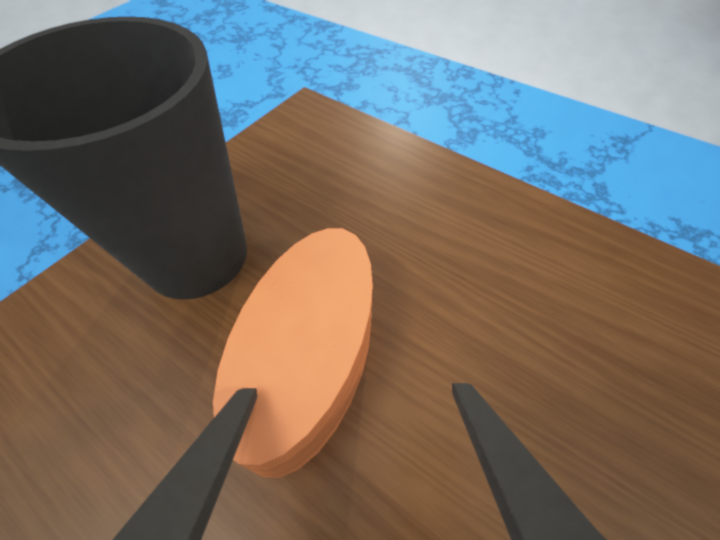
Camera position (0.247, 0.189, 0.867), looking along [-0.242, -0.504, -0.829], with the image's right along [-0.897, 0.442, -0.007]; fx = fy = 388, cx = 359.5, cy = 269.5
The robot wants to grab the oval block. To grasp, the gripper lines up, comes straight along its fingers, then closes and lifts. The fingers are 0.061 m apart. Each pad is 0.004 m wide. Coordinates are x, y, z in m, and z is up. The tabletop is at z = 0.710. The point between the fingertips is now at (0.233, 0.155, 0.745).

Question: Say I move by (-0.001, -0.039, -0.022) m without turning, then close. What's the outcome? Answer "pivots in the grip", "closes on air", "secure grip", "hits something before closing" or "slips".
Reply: secure grip

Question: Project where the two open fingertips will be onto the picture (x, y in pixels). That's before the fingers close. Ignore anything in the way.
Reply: (241, 321) and (389, 318)

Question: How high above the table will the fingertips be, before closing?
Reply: 0.013 m

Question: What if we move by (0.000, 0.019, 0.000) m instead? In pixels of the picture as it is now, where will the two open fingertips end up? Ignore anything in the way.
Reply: (277, 452) and (489, 447)

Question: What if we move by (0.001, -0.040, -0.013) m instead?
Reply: (231, 312) and (387, 309)

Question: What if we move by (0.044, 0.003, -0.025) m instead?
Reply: (149, 483) and (333, 478)

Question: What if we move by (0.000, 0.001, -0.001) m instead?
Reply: (259, 397) and (453, 393)

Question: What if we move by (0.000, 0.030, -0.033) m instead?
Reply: (306, 501) and (483, 496)

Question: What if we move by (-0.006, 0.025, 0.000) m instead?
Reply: (305, 461) and (519, 456)

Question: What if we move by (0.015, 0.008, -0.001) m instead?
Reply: (218, 439) and (423, 434)

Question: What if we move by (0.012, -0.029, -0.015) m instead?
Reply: (211, 349) and (374, 346)
